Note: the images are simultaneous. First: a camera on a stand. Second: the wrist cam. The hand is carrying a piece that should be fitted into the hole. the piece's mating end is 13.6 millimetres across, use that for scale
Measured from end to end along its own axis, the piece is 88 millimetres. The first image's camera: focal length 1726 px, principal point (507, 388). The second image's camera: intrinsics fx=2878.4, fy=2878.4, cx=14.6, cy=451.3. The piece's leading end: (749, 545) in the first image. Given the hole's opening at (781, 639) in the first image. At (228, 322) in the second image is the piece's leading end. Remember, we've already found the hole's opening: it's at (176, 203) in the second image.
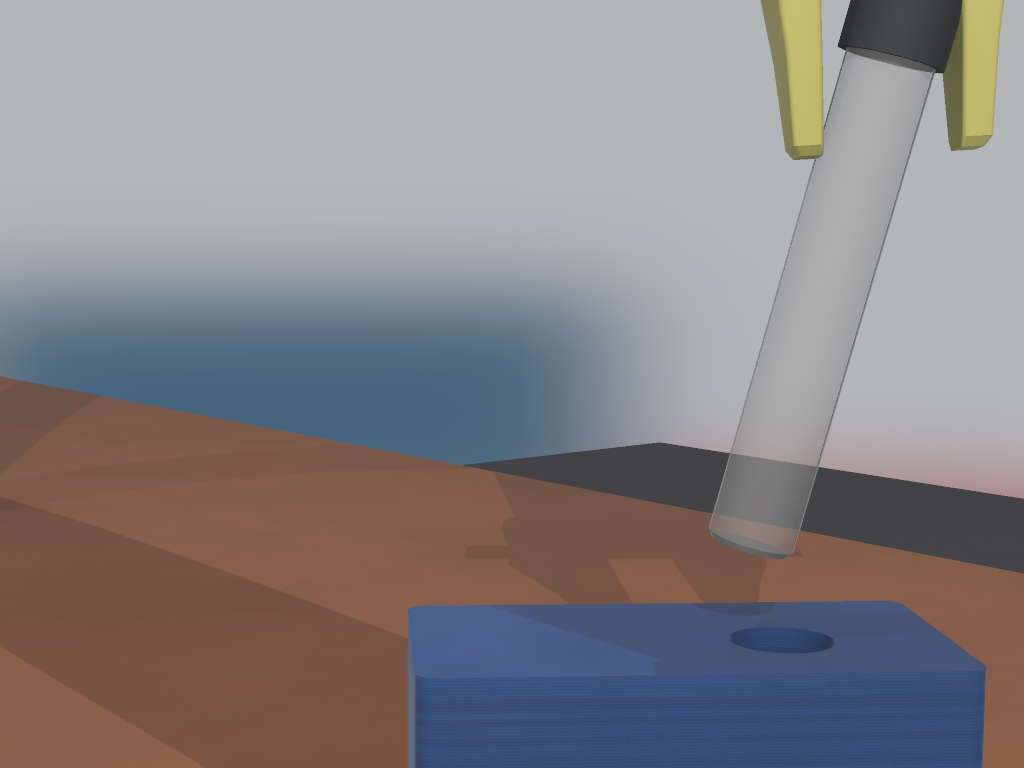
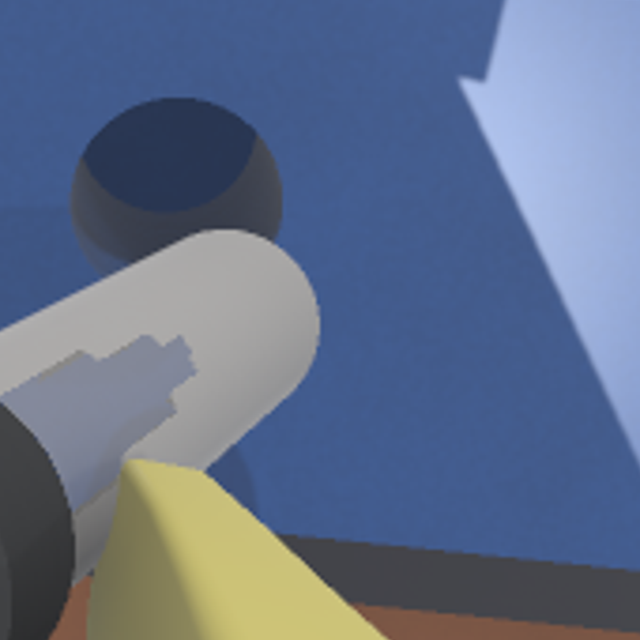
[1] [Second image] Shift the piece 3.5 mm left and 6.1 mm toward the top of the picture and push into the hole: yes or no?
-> No. Tilt the piece's tail end 14 degrees right and 5 degrees toward the bottom of the picture, pivoting on its tip. Then make that move, and guide it straight in.
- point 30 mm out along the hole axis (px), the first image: (786, 446)
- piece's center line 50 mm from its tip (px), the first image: (839, 235)
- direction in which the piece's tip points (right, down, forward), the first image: [-0.25, 0.96, 0.14]
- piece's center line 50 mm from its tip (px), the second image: (53, 440)
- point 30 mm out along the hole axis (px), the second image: (186, 286)
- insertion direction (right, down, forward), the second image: [0.03, -0.27, 0.96]
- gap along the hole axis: 13.6 mm
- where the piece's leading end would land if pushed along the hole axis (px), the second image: (221, 282)
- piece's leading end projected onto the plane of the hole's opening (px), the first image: (747, 631)
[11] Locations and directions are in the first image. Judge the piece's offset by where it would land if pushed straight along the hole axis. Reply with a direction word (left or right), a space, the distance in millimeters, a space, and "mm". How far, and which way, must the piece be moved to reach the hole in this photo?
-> right 5.3 mm
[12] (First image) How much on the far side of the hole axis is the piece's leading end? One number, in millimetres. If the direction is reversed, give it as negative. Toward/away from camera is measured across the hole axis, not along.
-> 4.7
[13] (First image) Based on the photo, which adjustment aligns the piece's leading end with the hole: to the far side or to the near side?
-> near side
